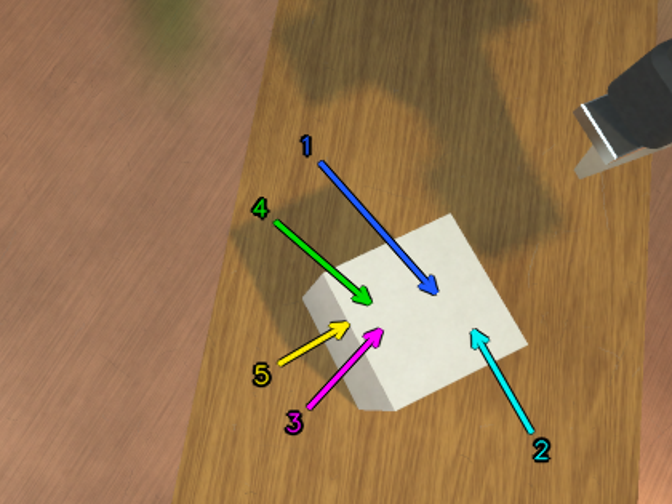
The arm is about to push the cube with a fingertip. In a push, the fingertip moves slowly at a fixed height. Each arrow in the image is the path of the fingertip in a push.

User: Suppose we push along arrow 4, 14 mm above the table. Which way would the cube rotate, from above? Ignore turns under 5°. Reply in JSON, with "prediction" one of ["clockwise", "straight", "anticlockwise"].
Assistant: {"prediction": "straight"}
